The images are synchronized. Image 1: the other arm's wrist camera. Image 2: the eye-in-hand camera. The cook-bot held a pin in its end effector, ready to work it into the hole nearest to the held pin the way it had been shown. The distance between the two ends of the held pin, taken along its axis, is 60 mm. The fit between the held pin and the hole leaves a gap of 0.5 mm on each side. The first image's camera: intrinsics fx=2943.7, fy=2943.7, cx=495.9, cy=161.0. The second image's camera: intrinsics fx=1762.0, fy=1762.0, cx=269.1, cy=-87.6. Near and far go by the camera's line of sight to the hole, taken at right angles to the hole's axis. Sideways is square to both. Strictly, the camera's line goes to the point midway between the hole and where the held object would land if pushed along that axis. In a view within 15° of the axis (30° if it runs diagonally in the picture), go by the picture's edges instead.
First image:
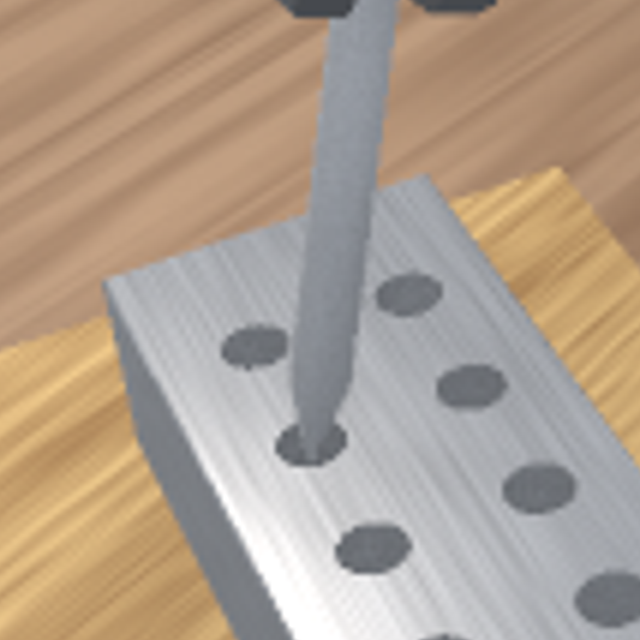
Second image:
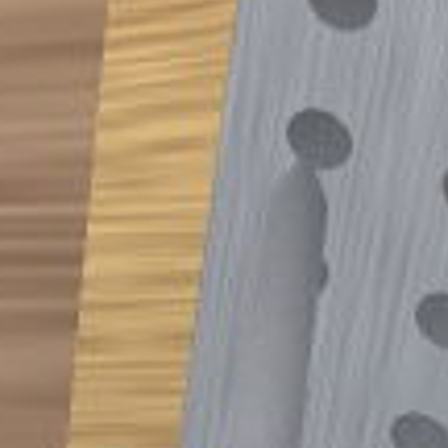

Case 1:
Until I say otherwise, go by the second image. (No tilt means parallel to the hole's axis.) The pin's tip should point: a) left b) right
b
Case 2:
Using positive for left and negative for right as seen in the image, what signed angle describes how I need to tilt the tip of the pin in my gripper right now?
-14°
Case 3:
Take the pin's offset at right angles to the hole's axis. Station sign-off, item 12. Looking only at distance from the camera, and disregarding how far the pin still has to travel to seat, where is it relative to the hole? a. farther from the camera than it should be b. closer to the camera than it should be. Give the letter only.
a
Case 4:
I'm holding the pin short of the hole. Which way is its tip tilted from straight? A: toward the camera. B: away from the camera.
B
